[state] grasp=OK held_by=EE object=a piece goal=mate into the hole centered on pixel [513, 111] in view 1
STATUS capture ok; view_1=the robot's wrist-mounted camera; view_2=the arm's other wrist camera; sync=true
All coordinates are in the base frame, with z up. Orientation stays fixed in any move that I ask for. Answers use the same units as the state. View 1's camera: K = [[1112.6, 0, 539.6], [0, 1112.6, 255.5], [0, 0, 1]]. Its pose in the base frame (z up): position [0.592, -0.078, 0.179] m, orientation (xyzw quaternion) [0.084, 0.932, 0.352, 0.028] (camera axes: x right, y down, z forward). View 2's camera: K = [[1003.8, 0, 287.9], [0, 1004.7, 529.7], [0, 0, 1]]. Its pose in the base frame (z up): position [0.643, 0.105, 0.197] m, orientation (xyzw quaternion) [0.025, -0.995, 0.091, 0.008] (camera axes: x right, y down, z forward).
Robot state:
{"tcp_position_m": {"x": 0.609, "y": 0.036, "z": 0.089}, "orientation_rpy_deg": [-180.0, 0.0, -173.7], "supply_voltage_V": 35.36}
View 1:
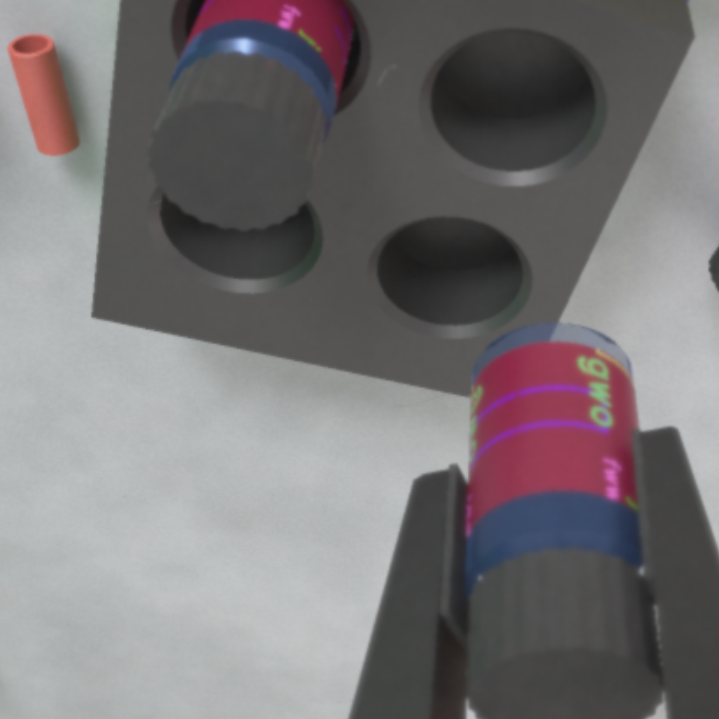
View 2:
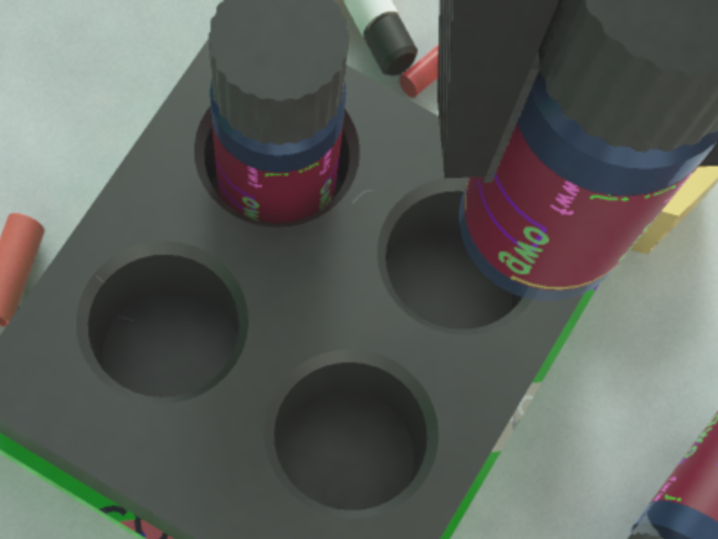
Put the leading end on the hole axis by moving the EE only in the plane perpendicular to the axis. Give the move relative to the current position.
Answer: {"x": 0.003, "y": -0.016, "z": 0.000}
